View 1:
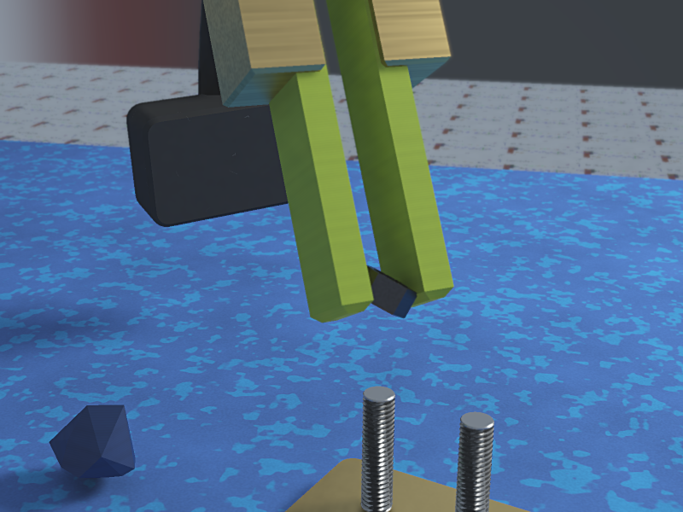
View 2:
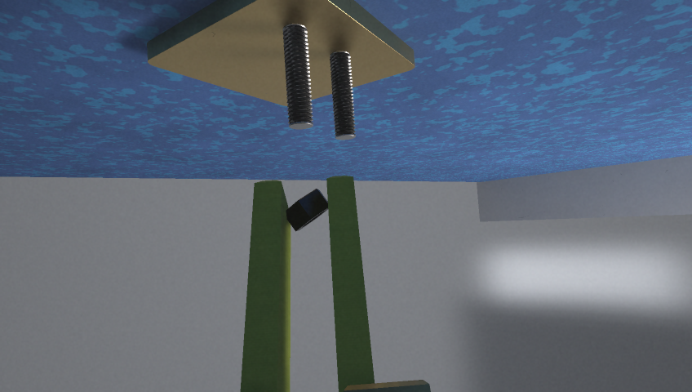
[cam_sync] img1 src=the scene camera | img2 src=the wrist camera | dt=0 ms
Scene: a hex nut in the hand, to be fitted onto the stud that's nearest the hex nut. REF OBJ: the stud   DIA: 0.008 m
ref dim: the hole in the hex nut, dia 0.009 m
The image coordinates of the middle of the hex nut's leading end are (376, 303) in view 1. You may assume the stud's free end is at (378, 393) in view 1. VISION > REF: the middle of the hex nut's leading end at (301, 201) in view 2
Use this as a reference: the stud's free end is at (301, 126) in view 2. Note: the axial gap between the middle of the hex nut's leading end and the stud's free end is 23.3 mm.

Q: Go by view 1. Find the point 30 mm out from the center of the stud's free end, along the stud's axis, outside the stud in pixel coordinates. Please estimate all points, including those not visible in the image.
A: (381, 275)
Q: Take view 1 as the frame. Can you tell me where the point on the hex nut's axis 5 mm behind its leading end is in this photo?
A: (386, 285)
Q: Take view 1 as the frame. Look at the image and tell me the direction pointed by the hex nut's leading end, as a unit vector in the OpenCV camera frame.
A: [-0.48, 0.87, 0.05]
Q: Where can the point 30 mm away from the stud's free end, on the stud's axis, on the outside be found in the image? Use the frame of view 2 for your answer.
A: (306, 222)
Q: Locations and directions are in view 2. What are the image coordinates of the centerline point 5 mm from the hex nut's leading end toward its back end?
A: (310, 214)
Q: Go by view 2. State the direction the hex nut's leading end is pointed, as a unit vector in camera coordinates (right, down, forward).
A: [-0.59, -0.81, 0.05]
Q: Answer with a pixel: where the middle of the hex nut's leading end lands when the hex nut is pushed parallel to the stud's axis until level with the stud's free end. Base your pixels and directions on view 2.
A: (296, 127)
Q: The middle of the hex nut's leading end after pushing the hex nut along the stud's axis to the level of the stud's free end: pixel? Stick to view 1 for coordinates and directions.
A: (374, 394)
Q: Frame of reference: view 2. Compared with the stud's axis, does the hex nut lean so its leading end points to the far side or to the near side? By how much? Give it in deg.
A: Far side, 4°
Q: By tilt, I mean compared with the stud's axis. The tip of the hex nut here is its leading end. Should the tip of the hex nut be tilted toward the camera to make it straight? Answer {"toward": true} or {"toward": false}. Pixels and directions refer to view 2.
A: {"toward": true}
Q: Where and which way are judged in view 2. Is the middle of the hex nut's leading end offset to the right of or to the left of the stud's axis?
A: Left
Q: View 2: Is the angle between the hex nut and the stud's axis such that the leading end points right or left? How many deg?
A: Left, 32°
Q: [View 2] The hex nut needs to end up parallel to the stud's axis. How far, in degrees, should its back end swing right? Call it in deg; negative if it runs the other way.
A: -32
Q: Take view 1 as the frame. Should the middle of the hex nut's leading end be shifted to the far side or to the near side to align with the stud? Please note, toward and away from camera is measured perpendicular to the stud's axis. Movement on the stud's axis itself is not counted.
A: Far side
